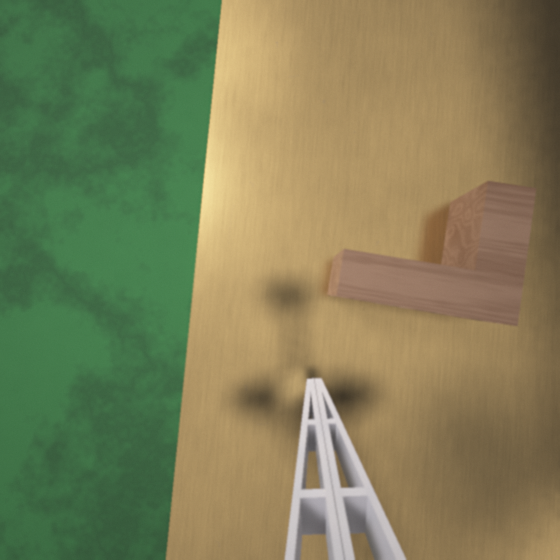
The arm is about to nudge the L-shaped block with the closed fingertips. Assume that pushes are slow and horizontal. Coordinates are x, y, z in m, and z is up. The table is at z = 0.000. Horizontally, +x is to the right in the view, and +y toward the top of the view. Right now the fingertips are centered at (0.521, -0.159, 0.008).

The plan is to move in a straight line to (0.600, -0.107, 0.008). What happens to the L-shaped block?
It slides, and turns counterclockwise by about 25° (seen from above).

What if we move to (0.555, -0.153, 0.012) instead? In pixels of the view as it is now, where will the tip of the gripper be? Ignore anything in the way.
(391, 379)

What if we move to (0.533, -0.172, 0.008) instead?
(341, 417)
